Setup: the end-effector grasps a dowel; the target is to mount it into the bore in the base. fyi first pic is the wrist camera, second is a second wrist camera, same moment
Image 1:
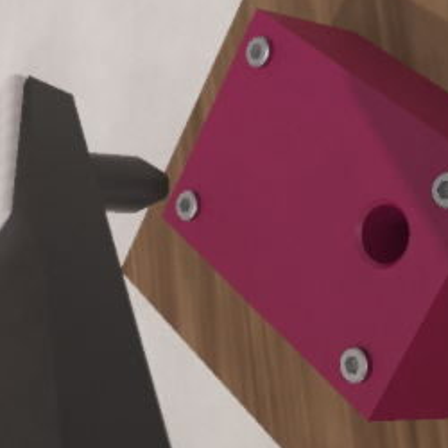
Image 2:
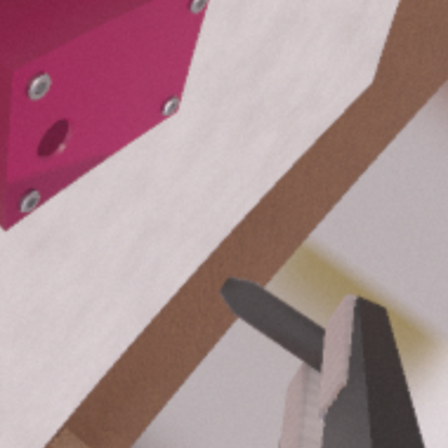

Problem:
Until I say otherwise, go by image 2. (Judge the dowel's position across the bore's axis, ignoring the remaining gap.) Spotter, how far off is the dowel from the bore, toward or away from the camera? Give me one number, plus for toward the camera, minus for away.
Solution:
-3 mm
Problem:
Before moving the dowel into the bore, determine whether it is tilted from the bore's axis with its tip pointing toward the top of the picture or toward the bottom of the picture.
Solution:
Down
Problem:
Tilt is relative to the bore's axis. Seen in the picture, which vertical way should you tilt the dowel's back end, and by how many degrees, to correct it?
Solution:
Down, 3°
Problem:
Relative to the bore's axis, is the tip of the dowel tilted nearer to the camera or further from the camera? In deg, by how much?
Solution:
Further, 2 deg
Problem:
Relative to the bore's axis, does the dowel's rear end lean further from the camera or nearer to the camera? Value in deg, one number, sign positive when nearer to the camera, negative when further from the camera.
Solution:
2
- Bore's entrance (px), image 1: [381, 233]
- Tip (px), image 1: [160, 186]
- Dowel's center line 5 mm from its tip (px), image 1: [126, 184]
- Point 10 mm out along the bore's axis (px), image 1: [333, 229]
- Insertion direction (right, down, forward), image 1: [0.80, 0.13, 0.59]
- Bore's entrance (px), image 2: [55, 140]
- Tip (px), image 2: [225, 285]
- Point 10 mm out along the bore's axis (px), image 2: [92, 168]
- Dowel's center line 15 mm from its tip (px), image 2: [295, 332]
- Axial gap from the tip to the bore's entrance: 4.3 cm
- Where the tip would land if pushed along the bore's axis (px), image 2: [54, 153]
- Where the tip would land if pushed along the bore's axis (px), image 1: [392, 213]
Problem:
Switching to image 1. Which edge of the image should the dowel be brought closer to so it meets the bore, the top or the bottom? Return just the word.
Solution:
bottom
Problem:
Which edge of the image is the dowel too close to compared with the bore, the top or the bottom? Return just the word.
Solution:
top
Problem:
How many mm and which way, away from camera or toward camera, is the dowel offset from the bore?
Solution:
2 mm toward the camera.
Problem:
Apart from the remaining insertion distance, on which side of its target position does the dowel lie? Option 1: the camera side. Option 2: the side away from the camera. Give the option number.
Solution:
1
